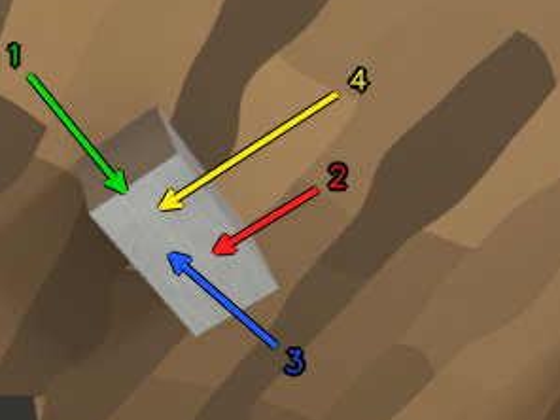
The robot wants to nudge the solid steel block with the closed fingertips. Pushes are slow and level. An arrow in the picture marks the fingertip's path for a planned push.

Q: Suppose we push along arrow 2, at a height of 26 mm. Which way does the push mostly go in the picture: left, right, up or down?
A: left

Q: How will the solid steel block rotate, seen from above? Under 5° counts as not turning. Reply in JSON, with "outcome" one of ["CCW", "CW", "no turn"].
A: {"outcome": "CW"}
